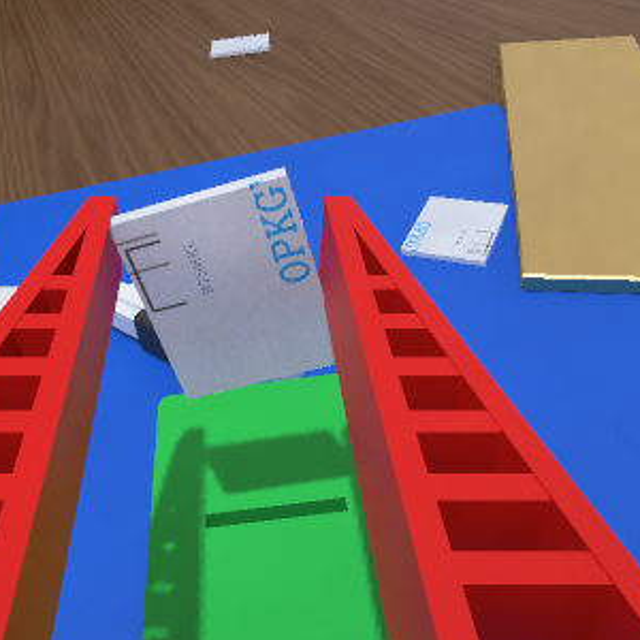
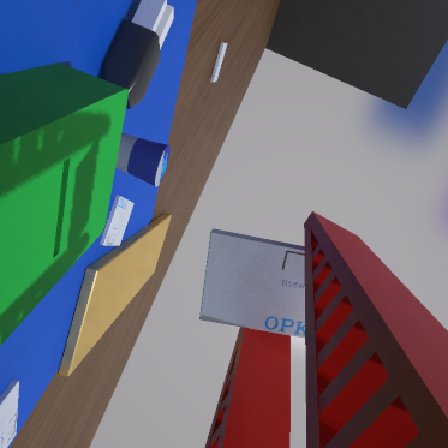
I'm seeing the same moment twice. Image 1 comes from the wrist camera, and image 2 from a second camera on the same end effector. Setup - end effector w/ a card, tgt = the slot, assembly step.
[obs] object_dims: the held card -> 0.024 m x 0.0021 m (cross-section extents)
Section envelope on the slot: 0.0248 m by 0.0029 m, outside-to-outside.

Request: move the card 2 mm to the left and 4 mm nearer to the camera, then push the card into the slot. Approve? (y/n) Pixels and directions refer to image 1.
No. That move goes the wrong way. Tilt the card's tail end 9° to the right, pivoting on its leading end. Shift the card 2 mm to the left and 4 mm further from the camera. Then slide it straight in.

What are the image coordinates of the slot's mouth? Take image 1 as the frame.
x=275, y=512

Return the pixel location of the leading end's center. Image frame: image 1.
x=265, y=377

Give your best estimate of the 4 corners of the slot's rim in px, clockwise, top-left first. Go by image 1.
x=205, y=514, x=345, y=497, x=347, y=510, x=205, y=528

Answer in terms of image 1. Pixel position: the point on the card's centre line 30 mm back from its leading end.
x=199, y=209

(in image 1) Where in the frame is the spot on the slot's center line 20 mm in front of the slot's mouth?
x=260, y=430

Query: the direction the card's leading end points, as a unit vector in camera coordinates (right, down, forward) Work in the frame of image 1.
[0.31, 0.82, 0.48]

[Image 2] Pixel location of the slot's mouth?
x=61, y=210

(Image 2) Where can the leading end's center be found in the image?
x=205, y=276

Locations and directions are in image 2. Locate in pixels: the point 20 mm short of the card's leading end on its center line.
x=289, y=291

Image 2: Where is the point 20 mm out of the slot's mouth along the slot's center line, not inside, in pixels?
x=150, y=240

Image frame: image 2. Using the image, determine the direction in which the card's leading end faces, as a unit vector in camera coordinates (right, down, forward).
[-0.98, -0.18, -0.10]

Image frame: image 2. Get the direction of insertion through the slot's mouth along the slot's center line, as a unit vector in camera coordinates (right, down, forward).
[-0.93, -0.32, -0.18]

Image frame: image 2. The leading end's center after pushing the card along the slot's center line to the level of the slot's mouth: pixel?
x=51, y=226

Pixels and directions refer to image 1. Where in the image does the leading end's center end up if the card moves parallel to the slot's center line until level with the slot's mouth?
x=290, y=529

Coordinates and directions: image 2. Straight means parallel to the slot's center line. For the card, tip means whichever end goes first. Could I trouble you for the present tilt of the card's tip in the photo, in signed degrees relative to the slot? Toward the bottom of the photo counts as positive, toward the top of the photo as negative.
+8°

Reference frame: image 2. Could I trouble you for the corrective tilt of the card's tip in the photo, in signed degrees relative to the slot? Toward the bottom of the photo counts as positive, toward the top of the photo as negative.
-8°
